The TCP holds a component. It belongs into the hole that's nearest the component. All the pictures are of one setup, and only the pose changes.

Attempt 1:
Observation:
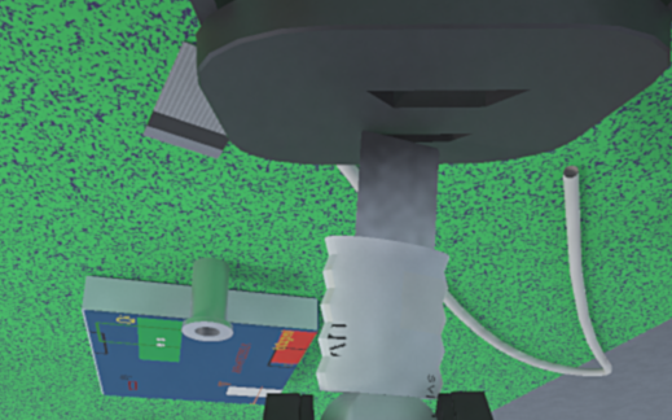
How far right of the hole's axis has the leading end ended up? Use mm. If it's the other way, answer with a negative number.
-5

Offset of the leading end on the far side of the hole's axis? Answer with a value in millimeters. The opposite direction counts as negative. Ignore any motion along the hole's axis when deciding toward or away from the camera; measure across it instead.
-2

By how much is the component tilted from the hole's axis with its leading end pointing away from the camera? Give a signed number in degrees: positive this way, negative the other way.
+9
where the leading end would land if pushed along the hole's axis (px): (395, 136)
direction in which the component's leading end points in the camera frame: [0.06, -0.99, 0.09]

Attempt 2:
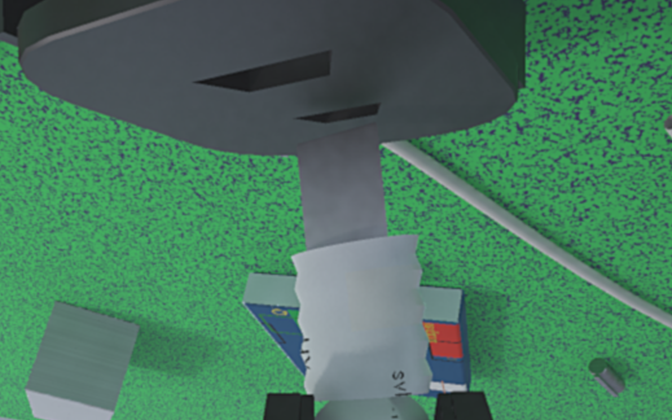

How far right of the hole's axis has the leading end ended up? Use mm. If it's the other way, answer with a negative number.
0

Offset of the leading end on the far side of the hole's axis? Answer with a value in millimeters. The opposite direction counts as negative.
0

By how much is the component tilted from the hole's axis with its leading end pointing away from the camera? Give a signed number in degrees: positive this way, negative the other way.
+3
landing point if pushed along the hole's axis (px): (341, 115)
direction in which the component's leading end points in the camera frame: [-0.10, -1.00, 0.00]

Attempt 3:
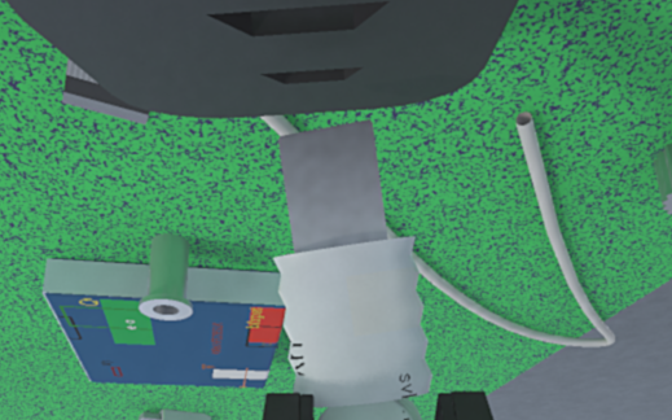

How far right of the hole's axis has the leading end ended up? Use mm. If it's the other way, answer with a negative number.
+2

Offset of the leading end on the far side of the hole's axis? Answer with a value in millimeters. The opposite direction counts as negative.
-2

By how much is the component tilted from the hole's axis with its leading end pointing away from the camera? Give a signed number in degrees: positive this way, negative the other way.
-2
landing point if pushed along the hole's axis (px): (324, 72)
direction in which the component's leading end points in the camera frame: [-0.14, -0.98, -0.11]

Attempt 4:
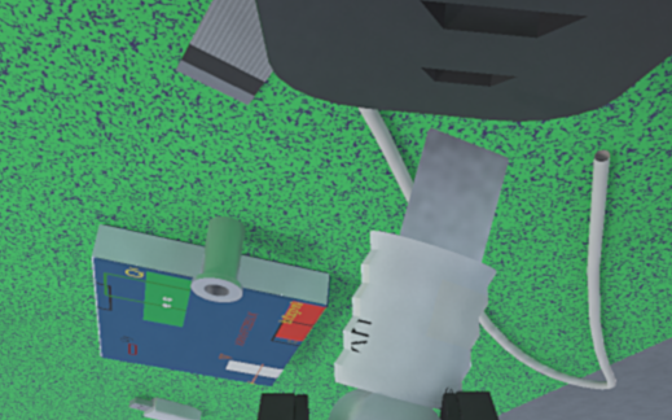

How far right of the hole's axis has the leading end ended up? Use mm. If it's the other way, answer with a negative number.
+1

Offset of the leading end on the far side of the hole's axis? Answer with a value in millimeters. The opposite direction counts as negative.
-3

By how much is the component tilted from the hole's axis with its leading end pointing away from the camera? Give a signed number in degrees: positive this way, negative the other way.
+4
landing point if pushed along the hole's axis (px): (471, 70)
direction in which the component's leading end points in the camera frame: [0.26, -0.96, 0.01]
